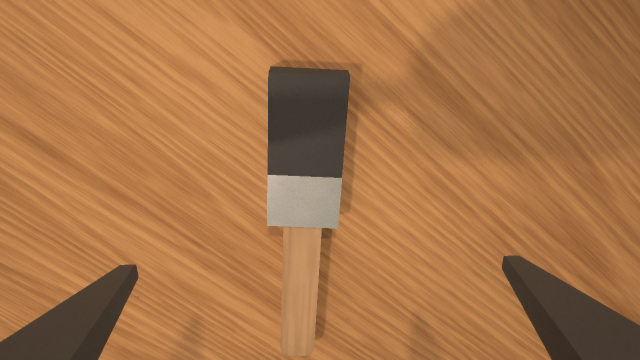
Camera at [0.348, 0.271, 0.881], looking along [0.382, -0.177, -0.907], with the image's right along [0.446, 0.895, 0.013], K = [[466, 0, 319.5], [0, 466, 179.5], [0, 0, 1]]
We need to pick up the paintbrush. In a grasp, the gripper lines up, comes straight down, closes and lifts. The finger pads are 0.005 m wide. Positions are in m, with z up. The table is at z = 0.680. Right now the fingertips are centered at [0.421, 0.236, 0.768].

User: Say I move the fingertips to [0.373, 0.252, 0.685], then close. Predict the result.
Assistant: The fingers miss it, and close on air.
